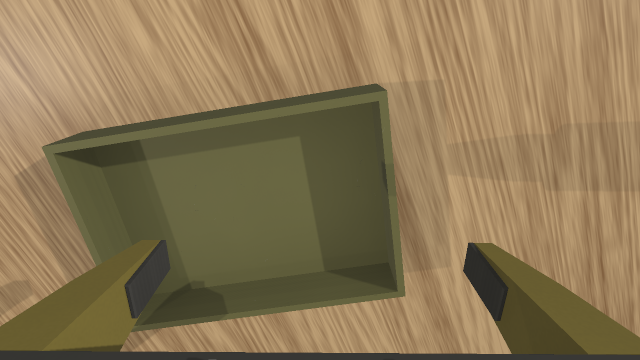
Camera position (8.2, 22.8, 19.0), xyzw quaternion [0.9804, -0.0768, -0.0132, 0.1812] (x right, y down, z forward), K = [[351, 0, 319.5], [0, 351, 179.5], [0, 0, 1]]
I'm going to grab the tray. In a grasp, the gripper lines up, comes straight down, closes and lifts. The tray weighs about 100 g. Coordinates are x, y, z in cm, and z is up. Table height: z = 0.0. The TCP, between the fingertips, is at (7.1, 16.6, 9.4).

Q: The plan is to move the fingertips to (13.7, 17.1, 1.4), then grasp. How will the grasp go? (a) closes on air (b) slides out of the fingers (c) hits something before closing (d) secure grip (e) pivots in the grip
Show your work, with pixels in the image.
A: Open fingertips: (350, 144) and (533, 145)
Their height above the table: 1.4 cm
Way in: clear.
The fingers overlap it by 1.7 cm from their tips.
Width at the pads: 0.4 cm
Once gripped, the pads press on it head-on.
Weight: about 100 g
Center of mass: (247, 209), 8.4 cm horizontally from the middle of where it's gripped
The pads can hold that.
Answer: d

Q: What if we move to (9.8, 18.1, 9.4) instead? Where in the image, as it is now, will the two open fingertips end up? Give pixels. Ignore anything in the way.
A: (239, 199) and (555, 202)
